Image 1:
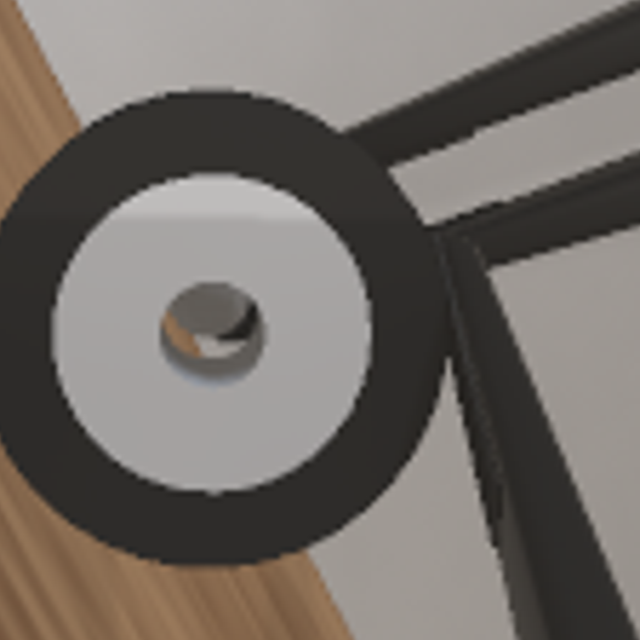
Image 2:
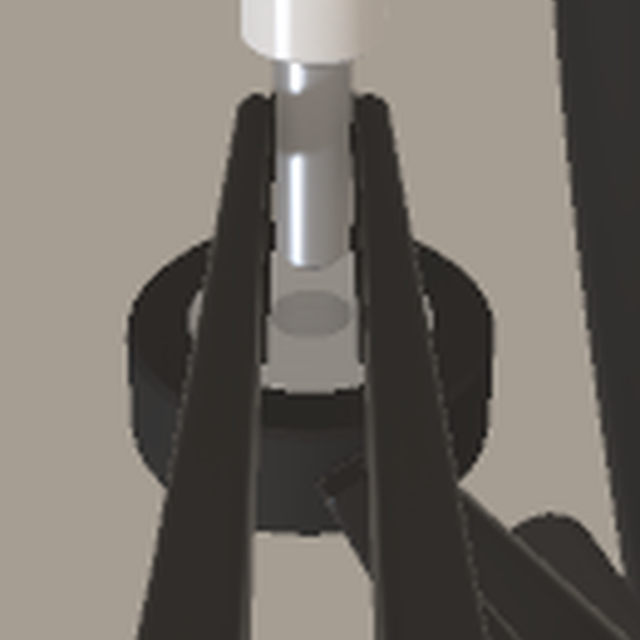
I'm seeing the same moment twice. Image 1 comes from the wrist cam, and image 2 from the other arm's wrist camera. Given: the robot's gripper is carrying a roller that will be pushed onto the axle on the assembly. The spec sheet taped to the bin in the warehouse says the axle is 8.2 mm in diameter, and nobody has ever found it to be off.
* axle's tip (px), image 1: [208, 299]
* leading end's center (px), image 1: [209, 309]
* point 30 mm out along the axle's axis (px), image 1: [215, 359]
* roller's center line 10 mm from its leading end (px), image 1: [212, 328]
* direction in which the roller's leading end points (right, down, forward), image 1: [-0.05, -0.10, 0.99]
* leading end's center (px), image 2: [311, 313]
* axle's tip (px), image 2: [312, 256]
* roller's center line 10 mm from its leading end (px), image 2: [311, 385]
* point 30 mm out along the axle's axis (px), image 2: [312, 470]
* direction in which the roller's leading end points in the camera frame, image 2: [0.01, -0.92, -0.39]
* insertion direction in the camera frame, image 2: [0.01, -0.92, -0.39]
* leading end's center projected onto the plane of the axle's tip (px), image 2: [311, 257]
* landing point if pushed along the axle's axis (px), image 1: [208, 297]

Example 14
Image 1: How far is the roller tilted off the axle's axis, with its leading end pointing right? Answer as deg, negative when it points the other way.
0

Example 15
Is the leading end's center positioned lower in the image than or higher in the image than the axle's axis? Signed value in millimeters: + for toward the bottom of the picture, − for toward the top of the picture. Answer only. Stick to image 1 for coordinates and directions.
0

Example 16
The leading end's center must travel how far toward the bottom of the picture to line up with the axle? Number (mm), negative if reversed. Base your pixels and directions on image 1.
0
